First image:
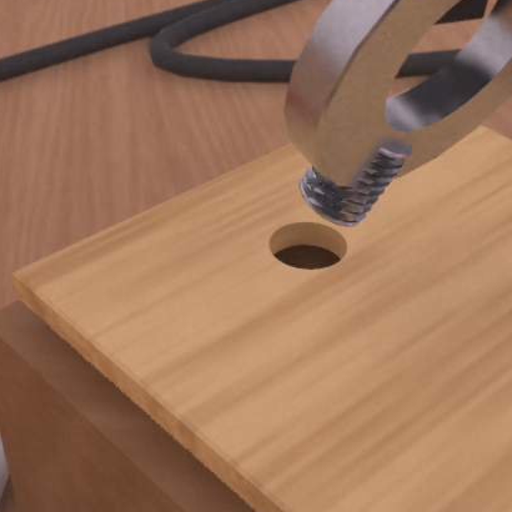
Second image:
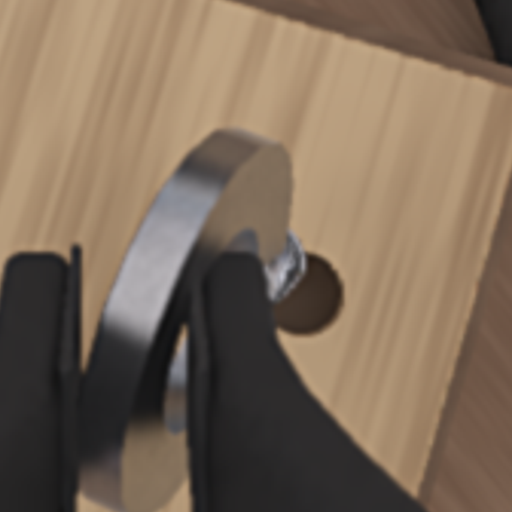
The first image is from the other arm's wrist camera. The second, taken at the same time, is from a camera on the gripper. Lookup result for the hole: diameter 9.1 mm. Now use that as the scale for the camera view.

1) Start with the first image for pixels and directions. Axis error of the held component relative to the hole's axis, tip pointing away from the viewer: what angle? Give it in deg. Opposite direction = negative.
-2.0
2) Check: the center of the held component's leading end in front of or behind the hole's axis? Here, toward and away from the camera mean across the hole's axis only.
In front
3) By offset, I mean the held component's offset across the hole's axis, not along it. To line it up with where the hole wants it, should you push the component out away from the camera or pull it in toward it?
Push out
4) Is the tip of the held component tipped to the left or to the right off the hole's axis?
Left
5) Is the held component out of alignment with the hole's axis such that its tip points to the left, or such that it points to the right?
Left
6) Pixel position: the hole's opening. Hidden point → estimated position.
[308, 245]
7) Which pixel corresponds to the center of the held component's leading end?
[329, 202]
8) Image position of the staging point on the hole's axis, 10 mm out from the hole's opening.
[312, 172]
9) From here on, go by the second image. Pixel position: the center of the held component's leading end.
[269, 256]
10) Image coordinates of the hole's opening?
[302, 294]
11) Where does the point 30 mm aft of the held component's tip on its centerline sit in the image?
[154, 349]
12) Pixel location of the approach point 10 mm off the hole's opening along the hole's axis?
[312, 301]
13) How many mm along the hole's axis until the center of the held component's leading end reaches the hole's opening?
10 mm
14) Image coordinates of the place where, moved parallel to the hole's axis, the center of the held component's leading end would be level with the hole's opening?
[261, 251]
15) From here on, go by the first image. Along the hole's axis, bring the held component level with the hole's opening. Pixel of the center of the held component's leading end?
[323, 278]
